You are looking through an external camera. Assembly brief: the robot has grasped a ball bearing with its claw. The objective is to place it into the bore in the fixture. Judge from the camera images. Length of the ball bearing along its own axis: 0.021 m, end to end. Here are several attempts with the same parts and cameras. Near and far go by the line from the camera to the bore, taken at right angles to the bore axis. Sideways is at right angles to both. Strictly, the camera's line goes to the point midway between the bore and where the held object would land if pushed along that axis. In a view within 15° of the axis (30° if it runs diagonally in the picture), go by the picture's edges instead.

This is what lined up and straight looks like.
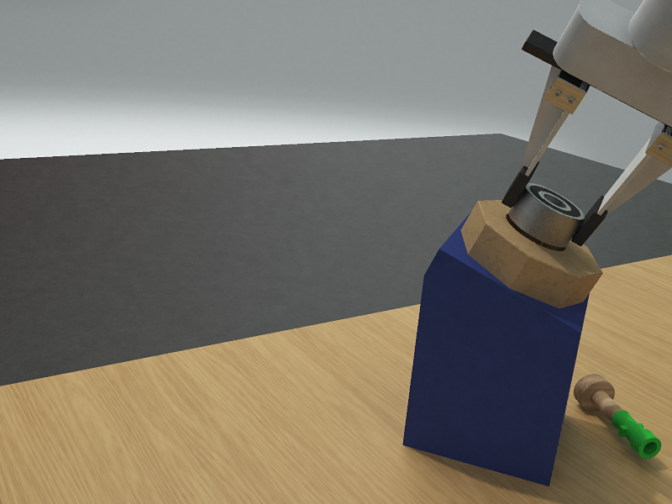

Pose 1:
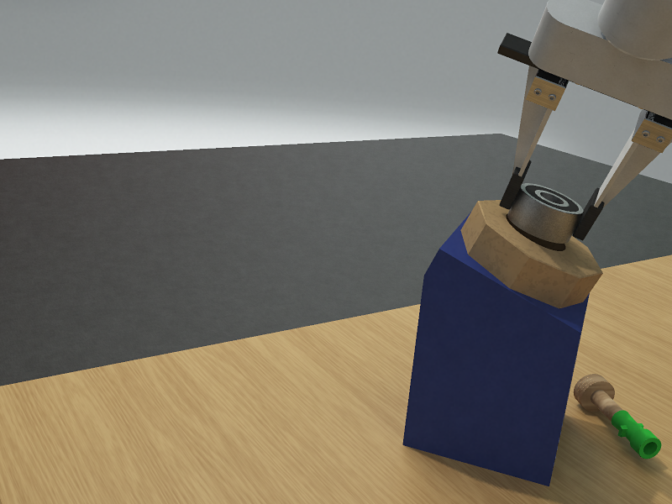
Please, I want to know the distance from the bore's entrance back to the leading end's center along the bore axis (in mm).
2.5 mm
